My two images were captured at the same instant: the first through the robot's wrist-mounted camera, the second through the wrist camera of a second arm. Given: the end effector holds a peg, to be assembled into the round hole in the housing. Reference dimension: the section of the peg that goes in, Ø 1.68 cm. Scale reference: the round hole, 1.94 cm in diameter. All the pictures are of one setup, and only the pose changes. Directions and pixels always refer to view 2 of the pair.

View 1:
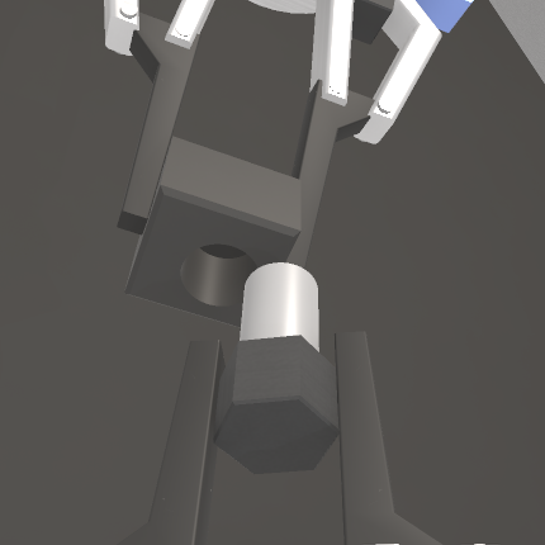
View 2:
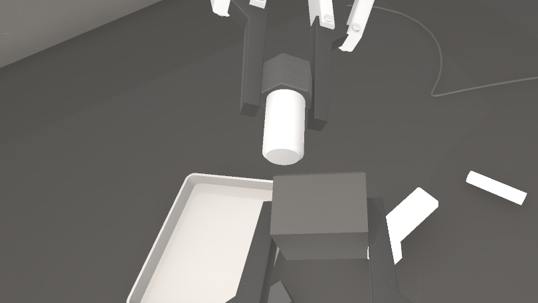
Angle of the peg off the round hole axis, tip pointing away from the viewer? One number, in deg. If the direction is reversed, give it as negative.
-1
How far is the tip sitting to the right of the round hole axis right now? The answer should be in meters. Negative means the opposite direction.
-0.014
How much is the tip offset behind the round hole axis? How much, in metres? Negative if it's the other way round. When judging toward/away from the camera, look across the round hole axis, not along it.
-0.009
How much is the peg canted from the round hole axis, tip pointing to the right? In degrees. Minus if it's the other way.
0

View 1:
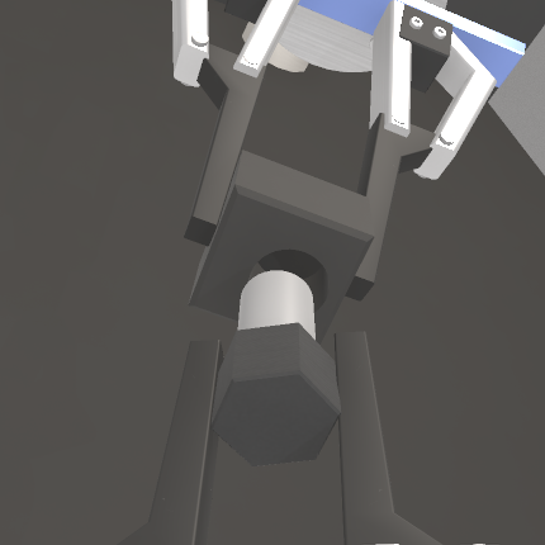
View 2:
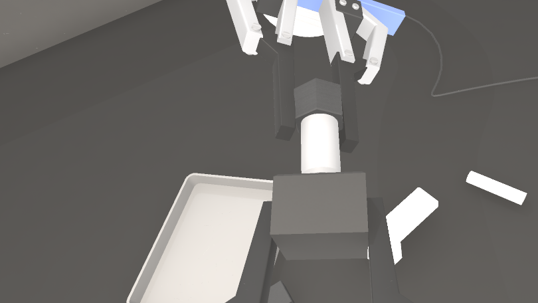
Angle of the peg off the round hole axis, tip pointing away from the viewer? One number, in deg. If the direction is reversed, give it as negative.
0
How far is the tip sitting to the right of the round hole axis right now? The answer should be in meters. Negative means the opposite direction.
0.003
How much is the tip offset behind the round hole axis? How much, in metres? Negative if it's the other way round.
0.001
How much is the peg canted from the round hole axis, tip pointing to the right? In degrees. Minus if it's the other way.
2

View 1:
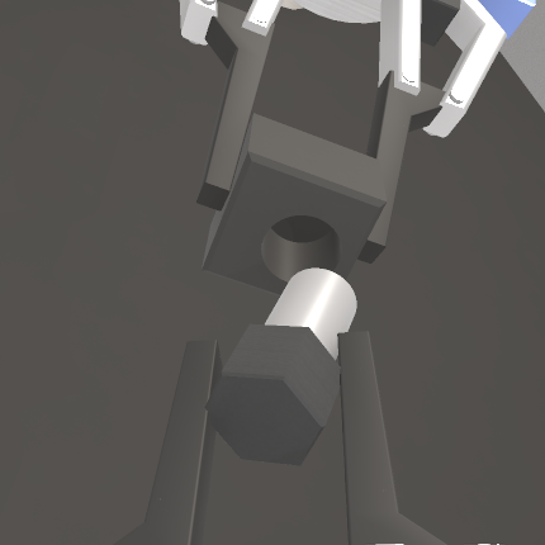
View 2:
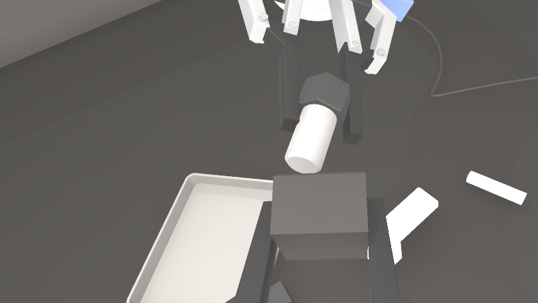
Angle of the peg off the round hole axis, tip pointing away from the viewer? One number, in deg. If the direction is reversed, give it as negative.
-3
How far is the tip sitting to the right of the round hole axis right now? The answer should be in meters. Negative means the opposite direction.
-0.006
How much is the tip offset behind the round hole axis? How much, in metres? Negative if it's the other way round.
0.003
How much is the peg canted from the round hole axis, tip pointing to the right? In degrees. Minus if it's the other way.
-16
